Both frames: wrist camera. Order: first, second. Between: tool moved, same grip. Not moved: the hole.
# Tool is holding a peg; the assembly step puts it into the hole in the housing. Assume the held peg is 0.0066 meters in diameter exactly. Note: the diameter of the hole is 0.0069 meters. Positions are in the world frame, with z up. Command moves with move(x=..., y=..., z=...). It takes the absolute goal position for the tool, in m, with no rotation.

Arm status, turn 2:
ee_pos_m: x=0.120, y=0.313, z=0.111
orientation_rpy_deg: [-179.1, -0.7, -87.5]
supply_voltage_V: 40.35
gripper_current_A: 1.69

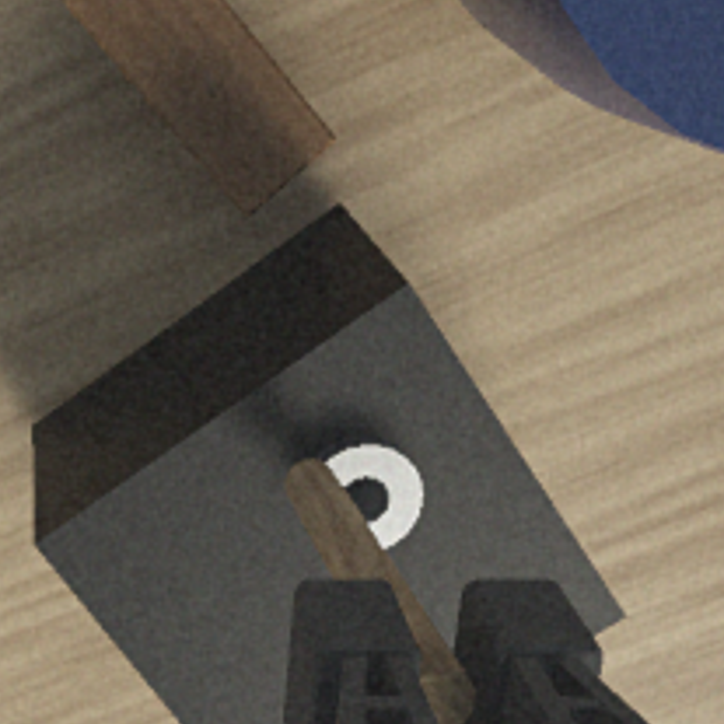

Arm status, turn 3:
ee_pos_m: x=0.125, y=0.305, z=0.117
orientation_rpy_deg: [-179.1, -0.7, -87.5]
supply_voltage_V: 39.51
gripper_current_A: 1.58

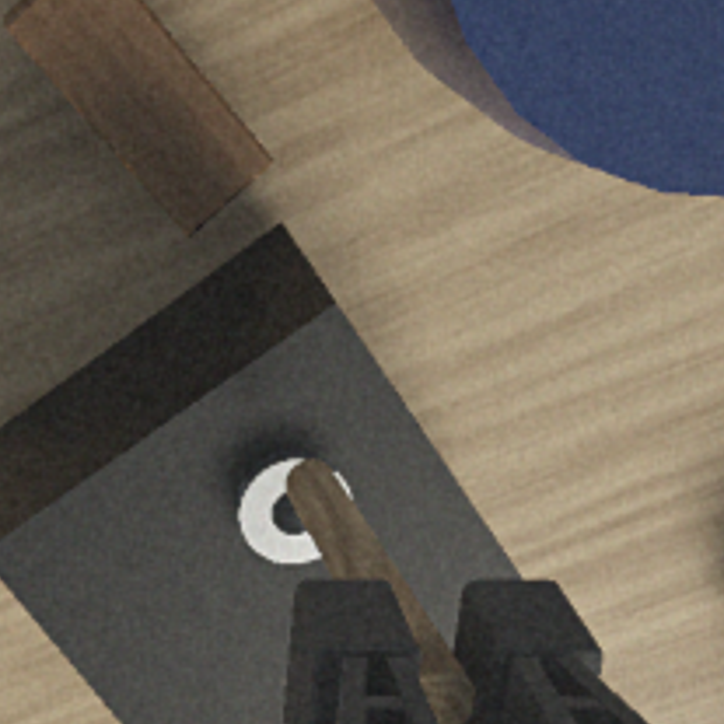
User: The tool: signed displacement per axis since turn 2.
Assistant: x=0.005, y=-0.008, z=0.006
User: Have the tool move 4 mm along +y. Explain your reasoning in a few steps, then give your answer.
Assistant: Now at x=0.125, y=0.305, z=0.117
Move by x=0.000, y=0.004, z=0.000
x: 0.125 + 0.000 = 0.125
y: 0.305 + 0.004 = 0.309
z: 0.117 + 0.000 = 0.117
=> move(x=0.125, y=0.309, z=0.117)
